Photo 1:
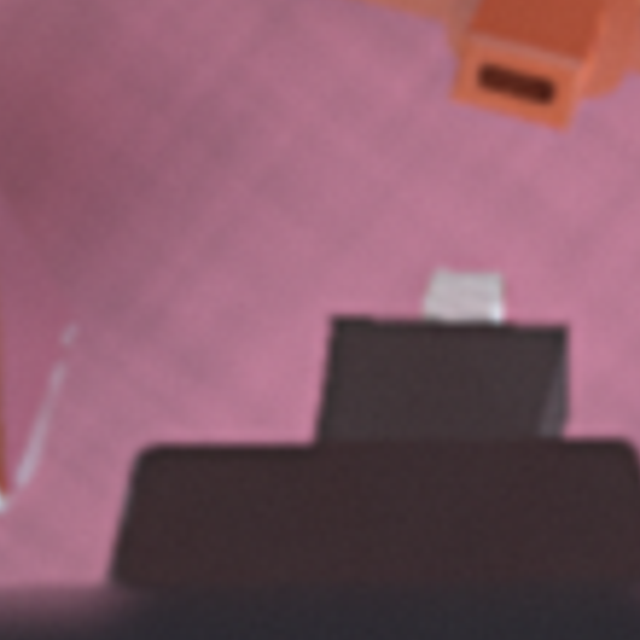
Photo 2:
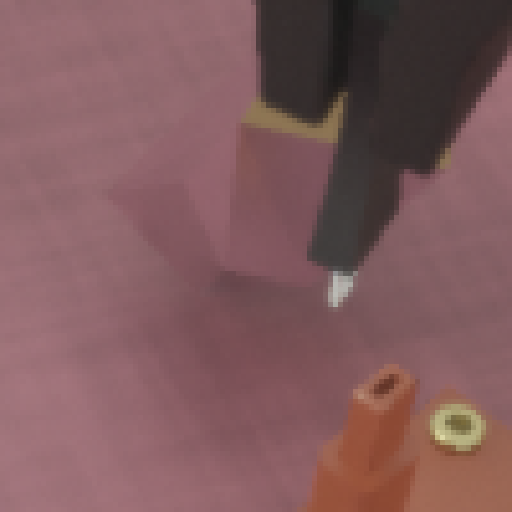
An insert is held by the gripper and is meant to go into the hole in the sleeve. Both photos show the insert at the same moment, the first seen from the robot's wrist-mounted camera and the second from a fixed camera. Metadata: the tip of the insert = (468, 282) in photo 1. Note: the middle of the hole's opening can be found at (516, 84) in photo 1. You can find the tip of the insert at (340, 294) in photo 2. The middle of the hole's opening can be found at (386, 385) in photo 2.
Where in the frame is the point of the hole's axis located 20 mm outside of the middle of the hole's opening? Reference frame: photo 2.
(418, 258)

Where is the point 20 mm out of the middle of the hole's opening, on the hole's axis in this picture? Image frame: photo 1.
(455, 232)

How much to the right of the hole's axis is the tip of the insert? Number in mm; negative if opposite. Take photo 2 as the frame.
-7.1

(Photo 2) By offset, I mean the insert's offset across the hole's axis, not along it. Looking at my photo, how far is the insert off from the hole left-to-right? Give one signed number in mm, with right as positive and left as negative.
-7.1 mm

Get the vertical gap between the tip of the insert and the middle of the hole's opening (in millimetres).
8.7 mm

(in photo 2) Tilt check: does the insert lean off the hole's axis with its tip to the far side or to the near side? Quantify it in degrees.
far side, 3.6°

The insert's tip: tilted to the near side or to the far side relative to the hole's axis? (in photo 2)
far side

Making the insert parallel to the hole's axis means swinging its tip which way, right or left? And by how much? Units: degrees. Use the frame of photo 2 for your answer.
left, 1.0°

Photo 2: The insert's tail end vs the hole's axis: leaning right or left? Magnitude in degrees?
left, 1.0°

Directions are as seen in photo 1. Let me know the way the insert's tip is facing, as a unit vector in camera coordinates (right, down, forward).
[0.15, -0.46, 0.88]

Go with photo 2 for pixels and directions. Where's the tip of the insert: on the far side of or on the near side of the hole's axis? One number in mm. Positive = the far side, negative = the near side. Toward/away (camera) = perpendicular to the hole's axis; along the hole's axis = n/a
3.3

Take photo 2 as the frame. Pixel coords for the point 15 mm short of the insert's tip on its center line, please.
(359, 202)

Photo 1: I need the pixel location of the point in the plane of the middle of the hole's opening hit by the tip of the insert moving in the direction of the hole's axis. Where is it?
(493, 217)

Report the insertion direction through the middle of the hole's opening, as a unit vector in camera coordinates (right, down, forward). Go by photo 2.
[-0.07, 0.63, 0.77]

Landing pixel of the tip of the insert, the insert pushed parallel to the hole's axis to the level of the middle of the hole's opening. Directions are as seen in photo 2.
(327, 348)

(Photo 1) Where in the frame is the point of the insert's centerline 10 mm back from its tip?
(449, 369)

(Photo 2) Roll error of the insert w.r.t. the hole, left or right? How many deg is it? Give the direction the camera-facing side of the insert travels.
right, 12.9°

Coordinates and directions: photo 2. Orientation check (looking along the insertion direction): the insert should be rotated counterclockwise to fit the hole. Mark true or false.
False

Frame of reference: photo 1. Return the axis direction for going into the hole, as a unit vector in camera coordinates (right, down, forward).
[0.22, -0.46, 0.86]
